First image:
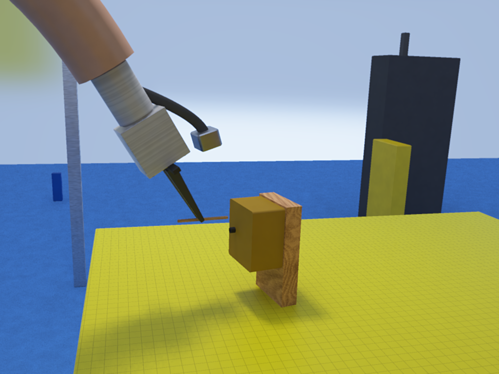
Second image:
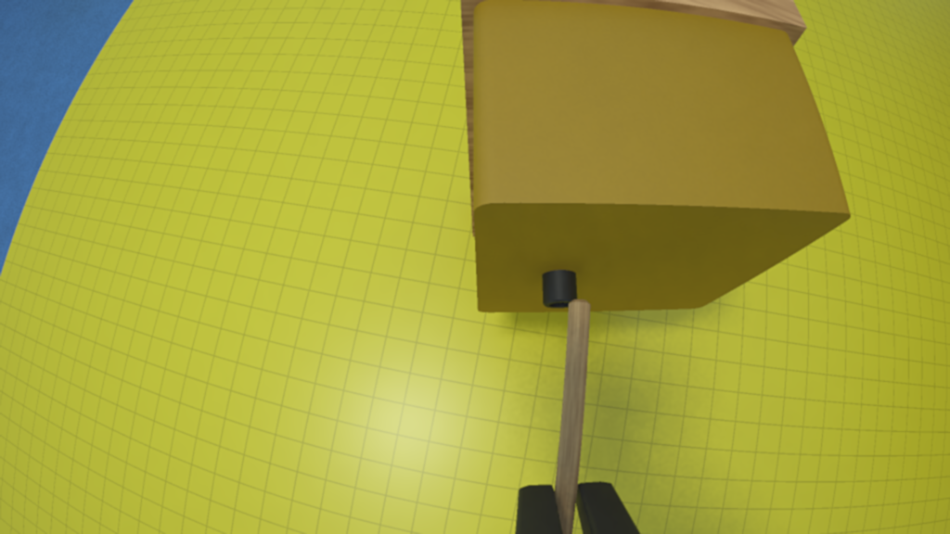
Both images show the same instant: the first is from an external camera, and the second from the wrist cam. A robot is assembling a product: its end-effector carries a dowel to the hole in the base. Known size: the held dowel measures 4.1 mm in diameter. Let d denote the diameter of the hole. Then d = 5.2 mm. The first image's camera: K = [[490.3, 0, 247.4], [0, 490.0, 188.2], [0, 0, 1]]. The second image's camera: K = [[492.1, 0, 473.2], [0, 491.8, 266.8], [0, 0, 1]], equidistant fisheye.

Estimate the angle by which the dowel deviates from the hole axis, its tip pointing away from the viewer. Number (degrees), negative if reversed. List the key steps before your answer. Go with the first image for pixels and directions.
If it were straight, the dowel would be seen about 68° from end-on
It's seen about 74° from end-on
Its rear end leans 74 - 68 = 6° away from the viewer, so its tip points toward the viewer
Final answer: -6
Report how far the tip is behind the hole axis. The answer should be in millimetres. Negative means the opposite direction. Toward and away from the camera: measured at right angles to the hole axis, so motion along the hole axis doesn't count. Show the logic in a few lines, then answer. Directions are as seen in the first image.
The first image: tip at (227, 217), hole at (229, 230)
The second image: tip at (579, 301), hole at (560, 305)
Let g be the gap along the axis, d the offset away from the first image's camera, and s the offset downward in the first image
s ≈ -17.6 mm
In the first image it looks 0.7 mm out along the axis: 0.93 g + 0.37 d + 0.01 s = 0.7
In the second image it looks 3.8 mm across the axis (right is positive): -0.99 d + 0.16 s = 3.8
Solving: g = 3.6 mm, d = -6.7 mm
Final answer: -6.7
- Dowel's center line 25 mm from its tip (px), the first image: (209, 218)
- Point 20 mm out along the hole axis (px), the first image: (215, 231)
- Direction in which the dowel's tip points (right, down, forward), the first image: [0.95, -0.05, 0.32]
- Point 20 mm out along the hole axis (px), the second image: (563, 392)
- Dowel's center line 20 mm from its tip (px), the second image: (573, 406)
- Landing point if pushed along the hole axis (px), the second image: (578, 283)
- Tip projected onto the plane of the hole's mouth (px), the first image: (230, 217)
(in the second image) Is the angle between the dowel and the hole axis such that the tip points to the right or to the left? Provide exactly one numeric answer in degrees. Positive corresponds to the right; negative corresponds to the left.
6
